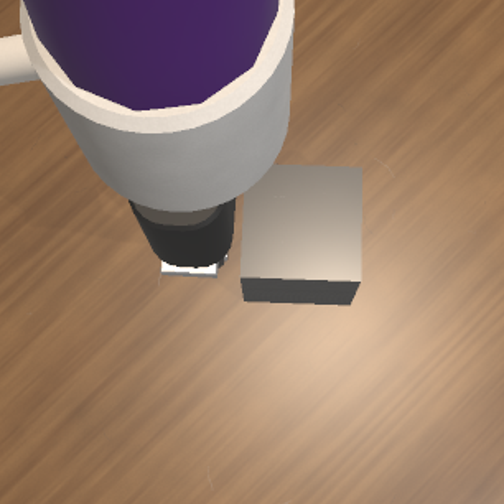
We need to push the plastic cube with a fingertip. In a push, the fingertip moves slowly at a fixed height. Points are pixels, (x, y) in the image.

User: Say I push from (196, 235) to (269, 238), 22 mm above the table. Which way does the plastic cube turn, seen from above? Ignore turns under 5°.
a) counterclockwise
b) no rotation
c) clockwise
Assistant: b
